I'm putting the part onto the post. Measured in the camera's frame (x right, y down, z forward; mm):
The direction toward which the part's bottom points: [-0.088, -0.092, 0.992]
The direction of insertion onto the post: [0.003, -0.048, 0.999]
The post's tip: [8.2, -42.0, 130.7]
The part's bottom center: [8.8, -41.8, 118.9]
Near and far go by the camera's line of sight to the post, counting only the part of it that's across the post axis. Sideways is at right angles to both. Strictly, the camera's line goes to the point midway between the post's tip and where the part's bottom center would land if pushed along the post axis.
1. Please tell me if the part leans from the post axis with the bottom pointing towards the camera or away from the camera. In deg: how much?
Away, 1°
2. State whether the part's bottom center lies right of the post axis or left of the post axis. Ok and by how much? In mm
Right, 0.5 mm
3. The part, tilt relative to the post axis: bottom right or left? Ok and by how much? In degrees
Left, 6°
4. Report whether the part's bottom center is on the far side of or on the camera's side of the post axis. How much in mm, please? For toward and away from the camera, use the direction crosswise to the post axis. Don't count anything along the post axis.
Far side, 0.5 mm
